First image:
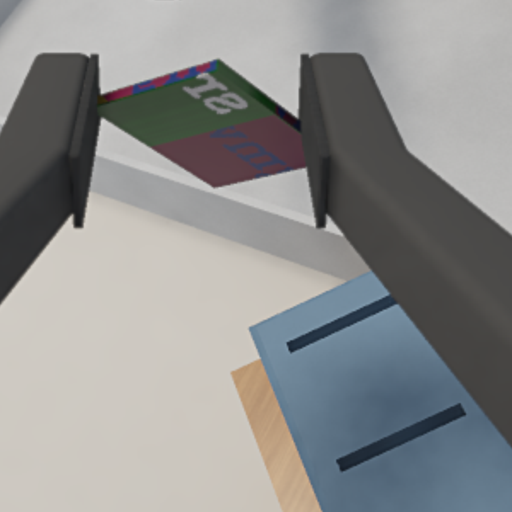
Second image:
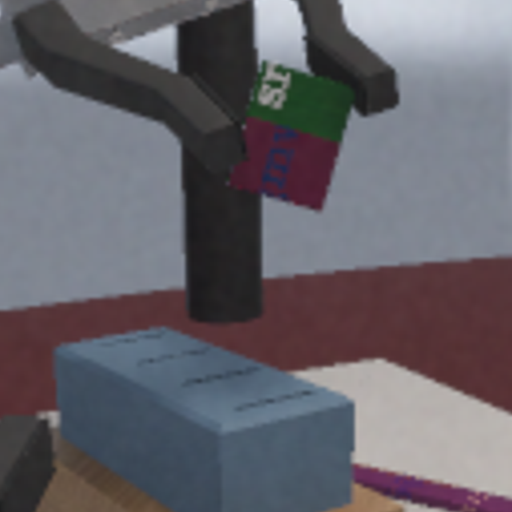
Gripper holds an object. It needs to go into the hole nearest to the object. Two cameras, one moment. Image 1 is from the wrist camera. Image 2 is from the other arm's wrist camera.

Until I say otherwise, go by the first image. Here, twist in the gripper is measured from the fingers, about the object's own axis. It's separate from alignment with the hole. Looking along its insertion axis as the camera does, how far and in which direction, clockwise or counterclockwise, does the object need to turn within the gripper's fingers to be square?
It needs to turn 6° counterclockwise in the fingers.
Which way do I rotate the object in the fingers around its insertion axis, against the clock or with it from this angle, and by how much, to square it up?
Against the clock, 6°
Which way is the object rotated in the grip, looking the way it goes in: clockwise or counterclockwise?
clockwise
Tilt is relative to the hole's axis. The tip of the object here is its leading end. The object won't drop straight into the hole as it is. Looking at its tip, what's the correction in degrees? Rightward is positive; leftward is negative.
-20°
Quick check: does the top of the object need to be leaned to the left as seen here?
No.
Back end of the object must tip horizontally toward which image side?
Right
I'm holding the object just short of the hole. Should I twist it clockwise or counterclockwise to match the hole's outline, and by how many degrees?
Counterclockwise, 28 degrees.
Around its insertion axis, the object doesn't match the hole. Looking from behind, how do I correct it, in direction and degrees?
Counter-clockwise by 28°
